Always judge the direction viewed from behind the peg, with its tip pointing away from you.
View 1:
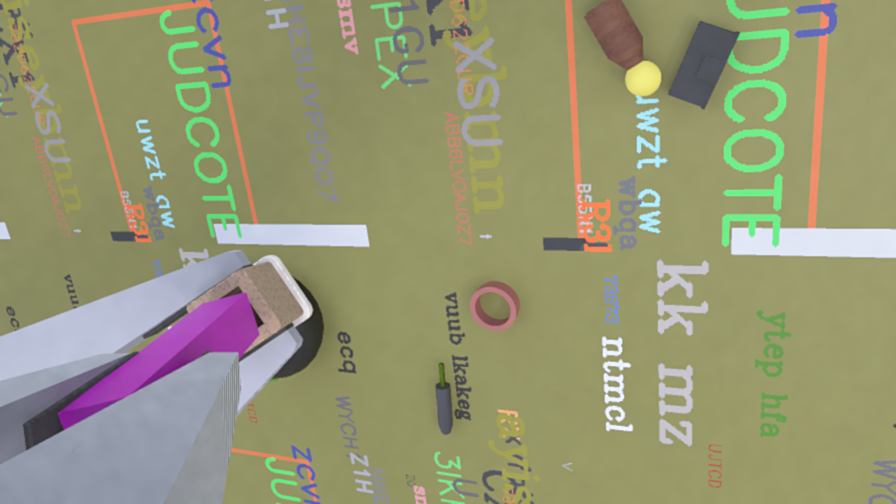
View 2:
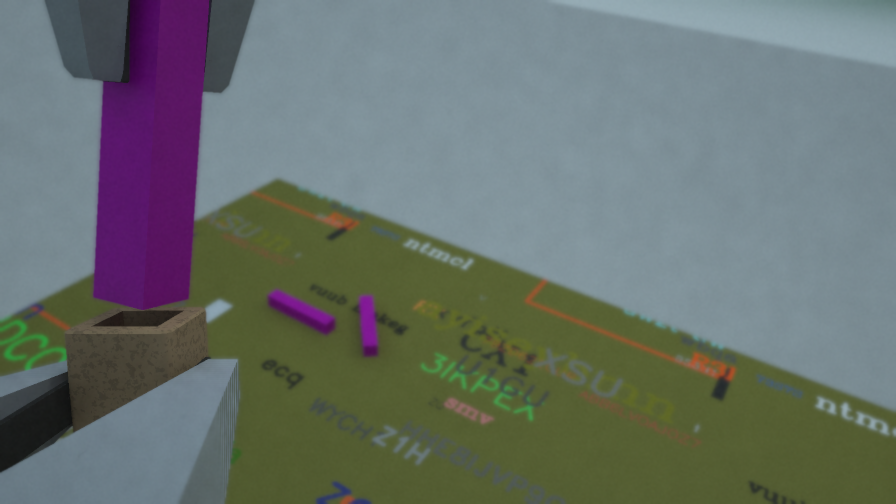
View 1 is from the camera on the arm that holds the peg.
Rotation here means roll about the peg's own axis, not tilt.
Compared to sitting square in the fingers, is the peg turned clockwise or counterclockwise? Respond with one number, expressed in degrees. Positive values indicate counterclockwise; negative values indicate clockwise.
13
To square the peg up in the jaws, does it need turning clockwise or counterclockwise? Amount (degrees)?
Clockwise, 13°
